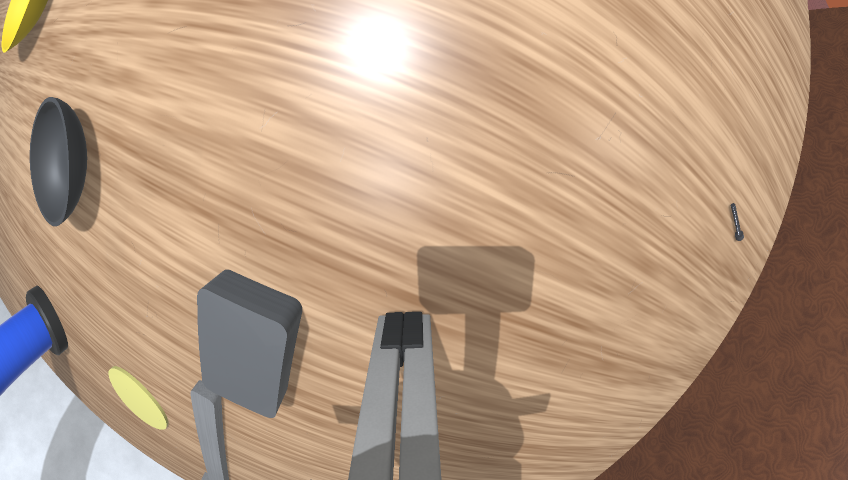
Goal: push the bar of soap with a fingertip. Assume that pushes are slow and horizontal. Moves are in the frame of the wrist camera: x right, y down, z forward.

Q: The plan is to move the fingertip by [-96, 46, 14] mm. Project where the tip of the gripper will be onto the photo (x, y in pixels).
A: [257, 377]

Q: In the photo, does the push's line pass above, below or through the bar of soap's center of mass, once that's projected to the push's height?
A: Below it

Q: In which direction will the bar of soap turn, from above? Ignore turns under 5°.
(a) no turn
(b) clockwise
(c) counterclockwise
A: b

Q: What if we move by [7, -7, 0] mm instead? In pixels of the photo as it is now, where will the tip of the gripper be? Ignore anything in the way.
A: [419, 309]

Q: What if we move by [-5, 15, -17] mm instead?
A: [392, 363]

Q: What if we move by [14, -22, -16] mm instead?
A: [434, 282]
